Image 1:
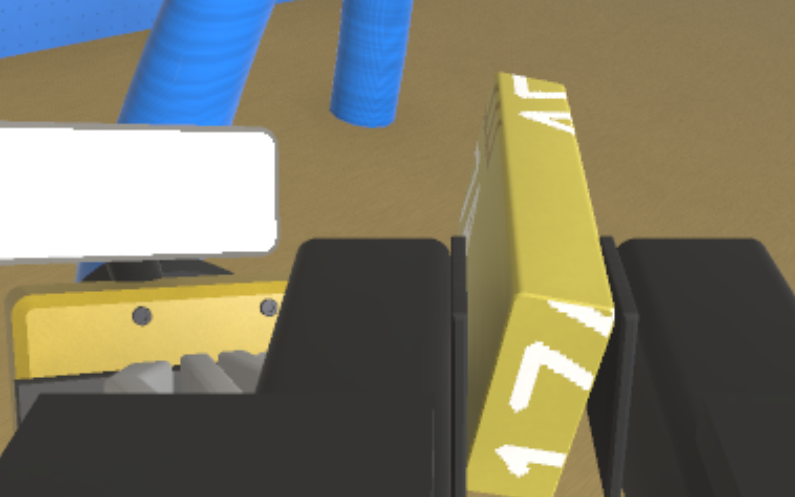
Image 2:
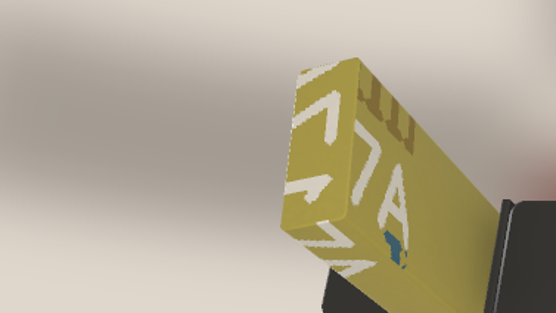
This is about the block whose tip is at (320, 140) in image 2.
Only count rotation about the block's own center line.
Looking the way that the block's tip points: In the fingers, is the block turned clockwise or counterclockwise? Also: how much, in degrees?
11 deg clockwise

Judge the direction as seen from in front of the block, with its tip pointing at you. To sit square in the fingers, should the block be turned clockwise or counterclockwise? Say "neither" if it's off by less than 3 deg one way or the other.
Clockwise

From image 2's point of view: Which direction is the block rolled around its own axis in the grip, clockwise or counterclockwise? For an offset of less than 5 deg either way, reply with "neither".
Counterclockwise
